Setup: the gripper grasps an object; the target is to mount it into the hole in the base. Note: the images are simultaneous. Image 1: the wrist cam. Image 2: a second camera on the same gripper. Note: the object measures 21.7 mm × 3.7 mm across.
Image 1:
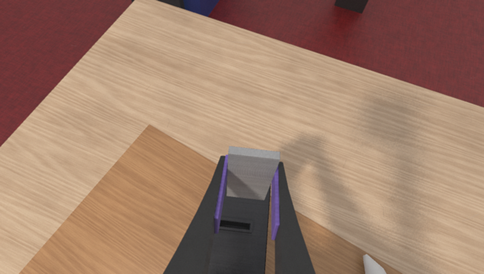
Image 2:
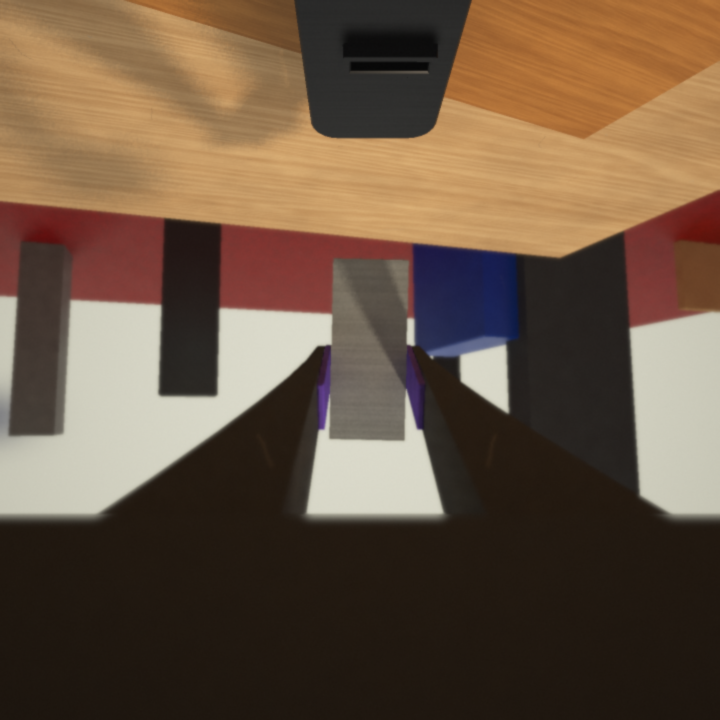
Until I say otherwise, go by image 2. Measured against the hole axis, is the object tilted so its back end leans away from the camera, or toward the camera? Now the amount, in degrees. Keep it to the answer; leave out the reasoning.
away, 5°
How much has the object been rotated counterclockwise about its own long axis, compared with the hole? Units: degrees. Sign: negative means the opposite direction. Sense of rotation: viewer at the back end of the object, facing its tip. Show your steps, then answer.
Across its tip, its midline runs from (333, 259) to (408, 260)
Matched to the hole, that would run from (333, 259) to (408, 261)
So it's rolled about 1° counterclockwise
Final answer: 1
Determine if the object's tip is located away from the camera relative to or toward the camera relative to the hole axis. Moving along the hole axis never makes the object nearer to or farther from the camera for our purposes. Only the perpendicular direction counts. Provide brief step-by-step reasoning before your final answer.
Tip at (370, 260), hole at (389, 67)
Gap along the axis ≈ 53.5 mm
Pushed straight in, it lands at (369, 87)
Its miss has a component of 18.9 px away from the camera
Scale that way ≈ 2.17 px/mm
Offset = 18.9 / 2.17 = 8.7 mm
Final answer: away
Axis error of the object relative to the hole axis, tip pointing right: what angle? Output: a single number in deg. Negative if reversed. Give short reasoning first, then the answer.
Tip at (370, 260)
50 mm back along its center line: (366, 432)
If it were straight, that would be at (372, 433)
The difference has a component of 5.9 px left
At about 3.5 px/mm, that's 5.9 / 3.5 = 1.7 mm
Its back end leans asin(1.7 / 50) = 2° that way, so its tip points right
Final answer: 2
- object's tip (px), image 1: (245, 195)
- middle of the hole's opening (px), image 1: (234, 224)
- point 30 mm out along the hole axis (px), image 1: (234, 217)
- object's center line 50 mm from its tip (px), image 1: (253, 154)
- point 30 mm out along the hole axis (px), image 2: (390, 168)
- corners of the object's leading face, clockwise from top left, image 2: (333, 257), (408, 259), (407, 262), (333, 260)
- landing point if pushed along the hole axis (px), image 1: (243, 213)
